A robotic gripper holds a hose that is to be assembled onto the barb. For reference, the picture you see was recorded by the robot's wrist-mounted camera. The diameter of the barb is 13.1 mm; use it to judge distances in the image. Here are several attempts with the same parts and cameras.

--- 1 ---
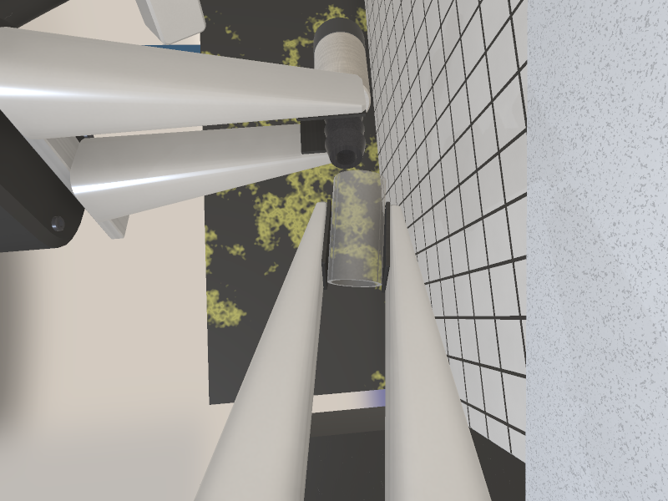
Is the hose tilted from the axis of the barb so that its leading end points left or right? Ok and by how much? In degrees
Right, 7 degrees

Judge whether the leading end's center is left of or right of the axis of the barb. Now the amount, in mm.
Right, 4 mm

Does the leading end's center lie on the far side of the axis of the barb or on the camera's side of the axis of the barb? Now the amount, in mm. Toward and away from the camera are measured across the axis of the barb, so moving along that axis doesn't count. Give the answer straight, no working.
Far side, 2 mm

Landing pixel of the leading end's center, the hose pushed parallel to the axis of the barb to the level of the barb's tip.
(358, 161)

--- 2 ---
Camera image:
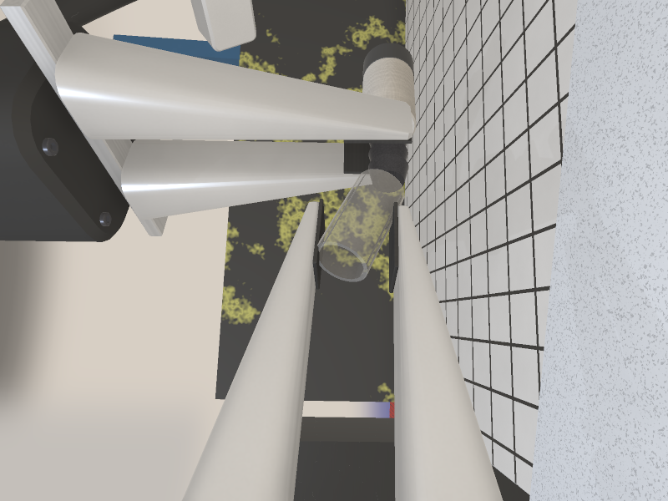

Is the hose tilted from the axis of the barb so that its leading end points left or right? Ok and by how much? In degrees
Right, 19 degrees

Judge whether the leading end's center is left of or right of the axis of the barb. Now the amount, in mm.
Left, 2 mm

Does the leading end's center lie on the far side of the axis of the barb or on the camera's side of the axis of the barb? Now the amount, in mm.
0 mm

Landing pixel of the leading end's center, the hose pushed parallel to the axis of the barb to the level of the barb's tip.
(380, 182)

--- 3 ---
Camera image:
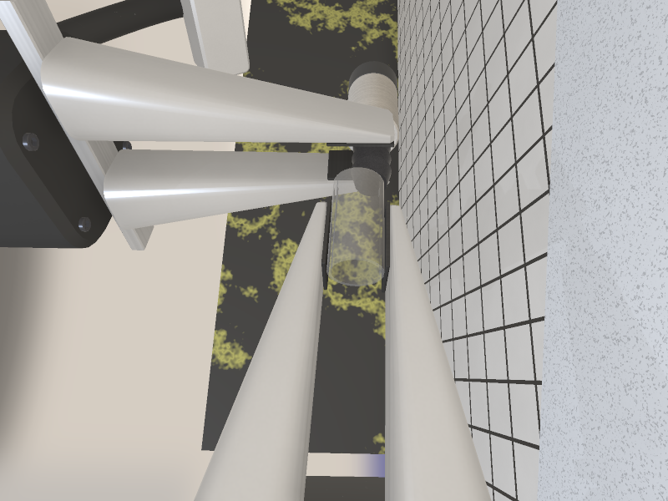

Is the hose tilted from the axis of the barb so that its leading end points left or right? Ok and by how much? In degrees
0 degrees

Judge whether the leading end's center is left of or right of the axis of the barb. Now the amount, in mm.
Left, 4 mm

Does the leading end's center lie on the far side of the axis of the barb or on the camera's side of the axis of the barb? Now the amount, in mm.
Camera's side, 1 mm

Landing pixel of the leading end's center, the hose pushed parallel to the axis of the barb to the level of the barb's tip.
(358, 181)

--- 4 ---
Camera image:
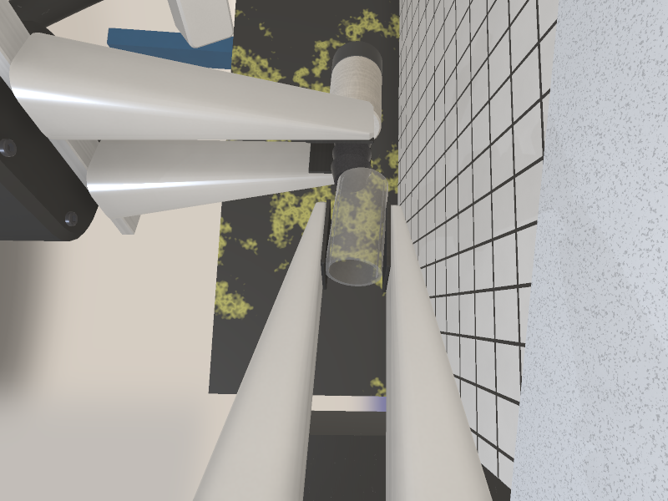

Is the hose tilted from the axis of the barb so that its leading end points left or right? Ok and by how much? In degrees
Right, 3 degrees

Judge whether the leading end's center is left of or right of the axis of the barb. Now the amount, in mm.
Right, 4 mm

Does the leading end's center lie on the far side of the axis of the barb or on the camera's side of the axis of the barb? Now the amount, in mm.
Camera's side, 1 mm

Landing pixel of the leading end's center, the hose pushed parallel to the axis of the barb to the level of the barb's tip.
(363, 180)

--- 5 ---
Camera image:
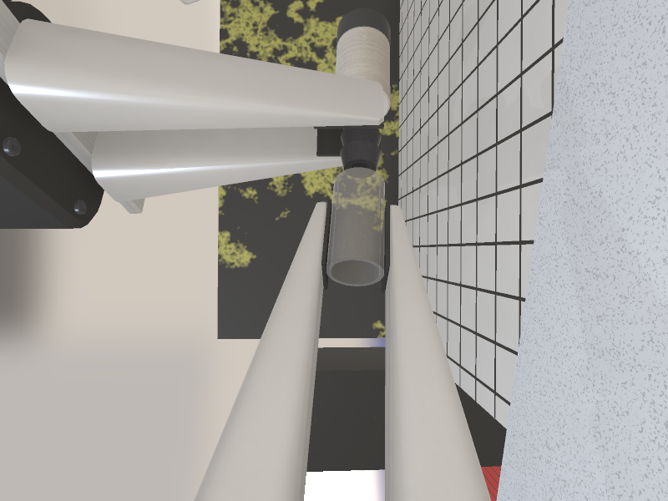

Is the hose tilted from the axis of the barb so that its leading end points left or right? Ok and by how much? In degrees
Right, 1 degree

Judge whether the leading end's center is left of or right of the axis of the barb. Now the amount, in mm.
0 mm

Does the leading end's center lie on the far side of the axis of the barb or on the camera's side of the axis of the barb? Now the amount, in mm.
Far side, 1 mm

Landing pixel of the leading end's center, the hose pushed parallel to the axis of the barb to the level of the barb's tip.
(359, 171)

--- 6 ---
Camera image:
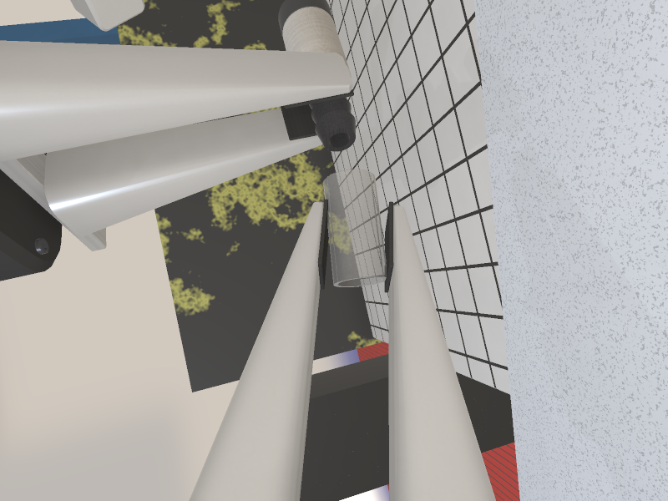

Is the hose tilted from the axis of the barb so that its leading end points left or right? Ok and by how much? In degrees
Right, 9 degrees

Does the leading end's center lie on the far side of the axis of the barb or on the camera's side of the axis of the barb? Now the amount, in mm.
Far side, 5 mm

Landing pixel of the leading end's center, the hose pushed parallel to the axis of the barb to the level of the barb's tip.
(340, 149)

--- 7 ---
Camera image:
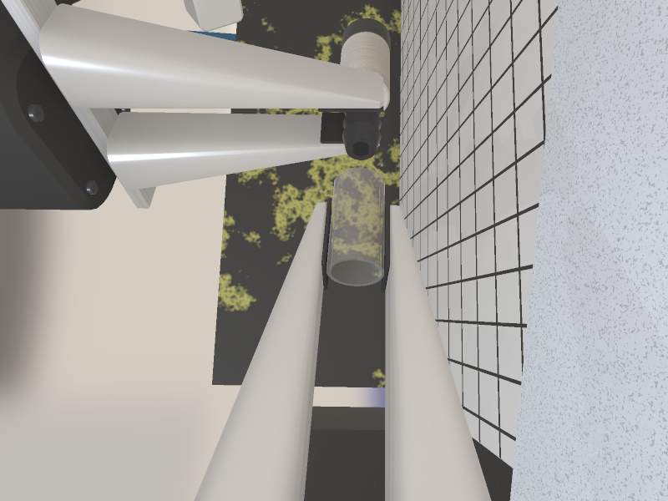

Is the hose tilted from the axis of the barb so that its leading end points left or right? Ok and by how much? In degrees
0 degrees

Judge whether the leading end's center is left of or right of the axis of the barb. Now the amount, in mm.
0 mm

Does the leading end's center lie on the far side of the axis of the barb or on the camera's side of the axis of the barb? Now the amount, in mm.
0 mm

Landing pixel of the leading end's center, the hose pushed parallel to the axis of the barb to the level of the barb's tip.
(361, 149)

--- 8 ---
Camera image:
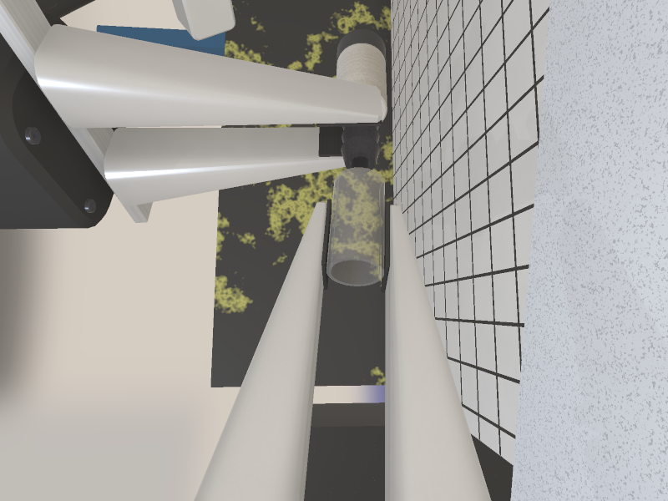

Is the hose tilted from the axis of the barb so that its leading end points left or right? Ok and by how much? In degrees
Right, 2 degrees

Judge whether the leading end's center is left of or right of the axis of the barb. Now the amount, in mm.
0 mm

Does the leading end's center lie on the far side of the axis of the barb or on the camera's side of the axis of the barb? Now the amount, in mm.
Camera's side, 3 mm

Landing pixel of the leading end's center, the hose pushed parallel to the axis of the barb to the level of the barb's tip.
(359, 157)
